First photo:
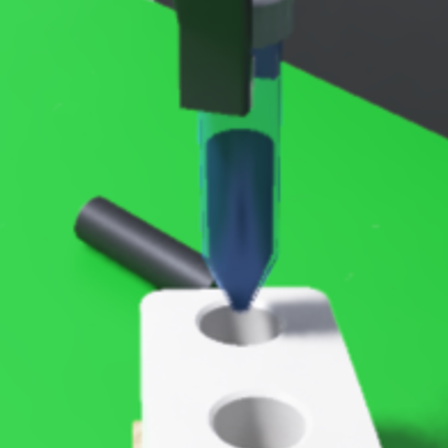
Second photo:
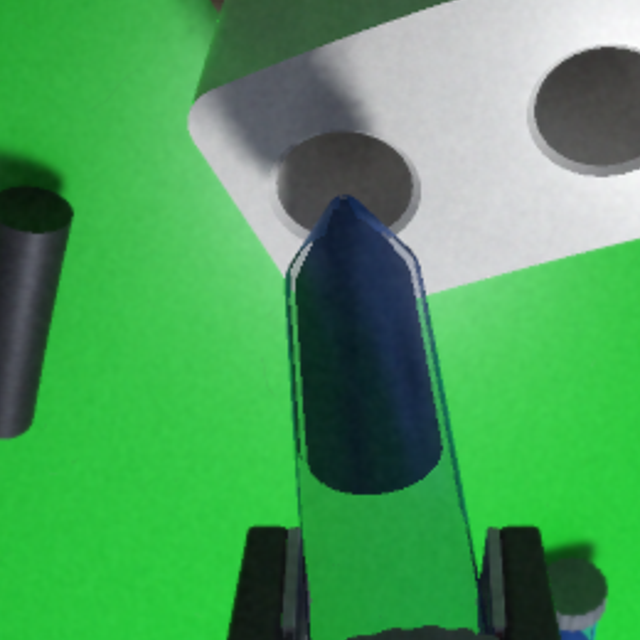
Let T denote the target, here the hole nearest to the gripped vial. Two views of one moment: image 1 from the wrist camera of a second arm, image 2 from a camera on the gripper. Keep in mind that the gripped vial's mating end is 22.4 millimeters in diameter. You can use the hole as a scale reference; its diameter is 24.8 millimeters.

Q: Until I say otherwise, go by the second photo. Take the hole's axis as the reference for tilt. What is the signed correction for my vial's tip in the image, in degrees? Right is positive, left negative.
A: 6.3°
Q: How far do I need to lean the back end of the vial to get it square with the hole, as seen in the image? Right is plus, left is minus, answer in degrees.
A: -6.3°
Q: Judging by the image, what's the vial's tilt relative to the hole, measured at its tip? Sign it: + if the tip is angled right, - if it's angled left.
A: -6.3°
